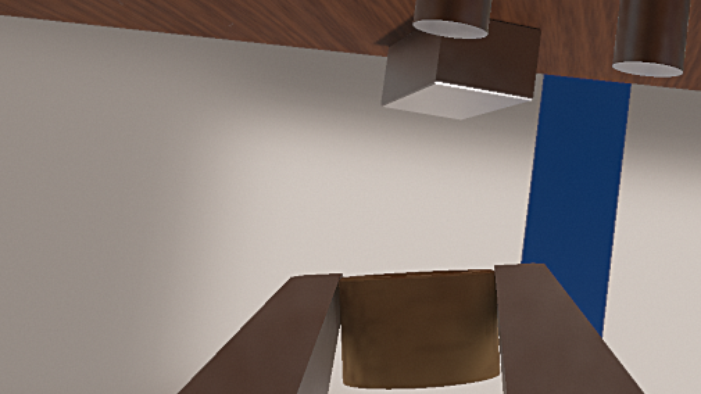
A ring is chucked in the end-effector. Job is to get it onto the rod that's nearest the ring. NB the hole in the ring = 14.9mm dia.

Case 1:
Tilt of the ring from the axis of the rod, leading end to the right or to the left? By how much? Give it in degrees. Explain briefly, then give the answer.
Leading end at (417, 273)
10 mm back along its center line: (420, 348)
If it were straight, that would be at (407, 348)
The difference has a component of 13.2 px to the right
At about 7.5 px/mm, that's 13.2 / 7.5 = 1.8 mm
Its back end leans asin(1.8 / 10) = 10° that way, so its leading end points to the left
Answer: left, 10 degrees

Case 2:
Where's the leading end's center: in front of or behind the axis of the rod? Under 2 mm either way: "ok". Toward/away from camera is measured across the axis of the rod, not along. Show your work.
Leading end at (417, 273), rod at (450, 29)
Gap along the axis ≈ 32.9 mm
Pushed straight on, it lands at (448, 34)
Its miss has a component of 4.9 px away from the viewer
Scale that way ≈ 1.53 px/mm
Offset = 4.9 / 1.53 = 3.2 mm
Answer: behind

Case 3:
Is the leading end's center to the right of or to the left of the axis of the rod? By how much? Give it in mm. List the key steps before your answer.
Leading end at (417, 273), rod at (450, 29)
Gap along the axis ≈ 32.9 mm
Pushed straight on, it lands at (448, 34)
Its miss has a component of 0.6 px to the left
Scale that way ≈ 7.36 px/mm
Offset = 0.6 / 7.36 = 0.1 mm
Answer: left, 0.1 mm

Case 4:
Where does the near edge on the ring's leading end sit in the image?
(416, 275)

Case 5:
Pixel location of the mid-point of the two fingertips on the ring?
(419, 280)

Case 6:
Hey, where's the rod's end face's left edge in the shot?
(412, 24)

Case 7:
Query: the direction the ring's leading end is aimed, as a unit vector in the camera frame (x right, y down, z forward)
[-0.05, -0.99, 0.09]
